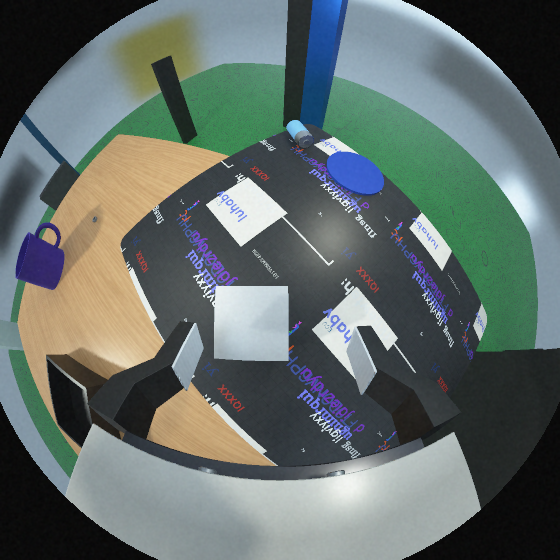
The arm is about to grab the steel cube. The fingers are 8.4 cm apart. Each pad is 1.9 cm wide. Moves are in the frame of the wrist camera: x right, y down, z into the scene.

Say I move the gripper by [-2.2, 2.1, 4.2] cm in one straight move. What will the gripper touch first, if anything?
Nothing
